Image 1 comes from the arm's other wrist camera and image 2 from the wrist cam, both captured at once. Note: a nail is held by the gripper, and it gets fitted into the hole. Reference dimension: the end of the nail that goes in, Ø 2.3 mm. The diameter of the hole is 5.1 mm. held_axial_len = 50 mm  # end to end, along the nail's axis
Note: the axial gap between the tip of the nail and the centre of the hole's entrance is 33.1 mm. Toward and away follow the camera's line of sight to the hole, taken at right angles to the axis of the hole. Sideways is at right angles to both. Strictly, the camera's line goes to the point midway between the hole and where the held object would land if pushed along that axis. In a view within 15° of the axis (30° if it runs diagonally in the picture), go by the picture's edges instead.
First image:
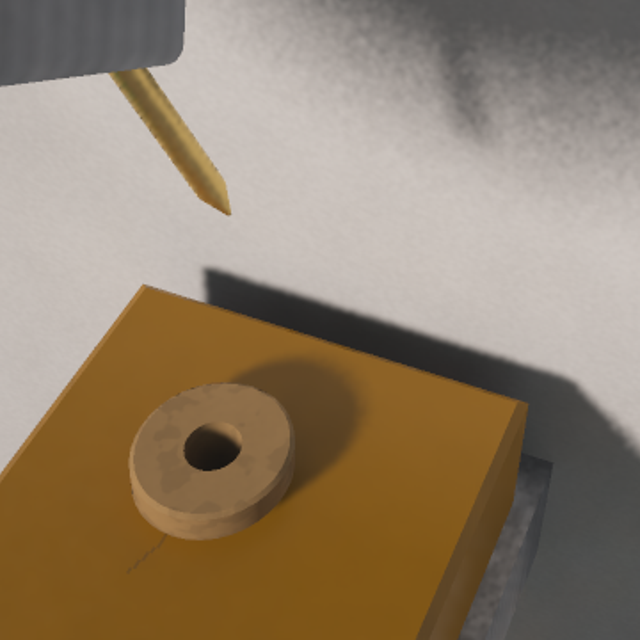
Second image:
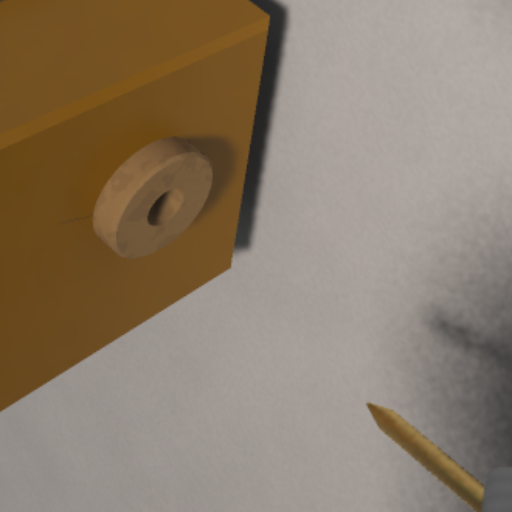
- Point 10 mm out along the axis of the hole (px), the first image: (208, 381)
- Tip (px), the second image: (367, 403)
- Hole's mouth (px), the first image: (213, 446)
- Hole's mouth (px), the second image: (165, 207)
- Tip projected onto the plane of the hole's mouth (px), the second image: (165, 223)

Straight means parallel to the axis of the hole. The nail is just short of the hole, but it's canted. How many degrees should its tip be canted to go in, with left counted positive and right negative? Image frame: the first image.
+21°

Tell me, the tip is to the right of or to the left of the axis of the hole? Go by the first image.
Right

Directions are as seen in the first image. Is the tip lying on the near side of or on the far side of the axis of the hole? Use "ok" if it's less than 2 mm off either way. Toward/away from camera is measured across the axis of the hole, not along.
ok

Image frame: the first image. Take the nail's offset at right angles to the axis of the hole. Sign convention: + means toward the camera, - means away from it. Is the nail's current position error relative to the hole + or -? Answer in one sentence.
The error is +.
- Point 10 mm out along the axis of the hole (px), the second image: (223, 257)
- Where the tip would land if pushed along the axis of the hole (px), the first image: (241, 453)
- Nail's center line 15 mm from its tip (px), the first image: (142, 91)
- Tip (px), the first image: (229, 214)

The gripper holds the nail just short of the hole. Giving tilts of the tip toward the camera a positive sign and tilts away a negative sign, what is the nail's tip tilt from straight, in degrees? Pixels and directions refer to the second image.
-21°

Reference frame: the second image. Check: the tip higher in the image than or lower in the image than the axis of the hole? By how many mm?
Lower, 1.4 mm

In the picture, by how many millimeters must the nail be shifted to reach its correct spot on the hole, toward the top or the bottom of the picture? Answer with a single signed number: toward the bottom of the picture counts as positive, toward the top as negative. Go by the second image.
-1.4 mm
